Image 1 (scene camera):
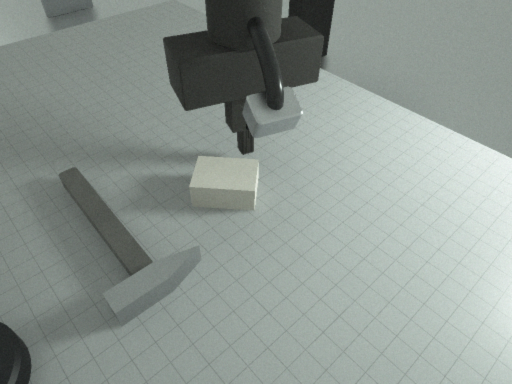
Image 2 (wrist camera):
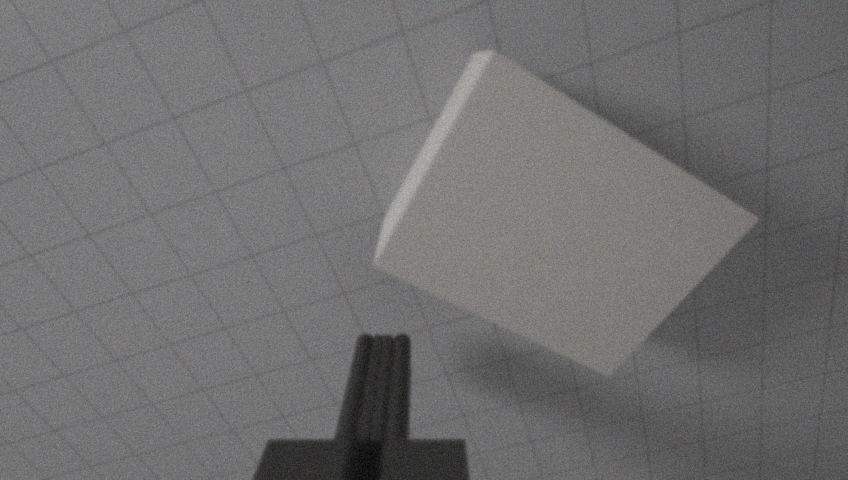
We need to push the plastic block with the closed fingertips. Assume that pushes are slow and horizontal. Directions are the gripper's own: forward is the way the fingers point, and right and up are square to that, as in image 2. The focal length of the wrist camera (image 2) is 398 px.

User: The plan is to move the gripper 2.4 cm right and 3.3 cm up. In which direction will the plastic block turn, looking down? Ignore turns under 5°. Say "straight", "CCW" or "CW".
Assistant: CW
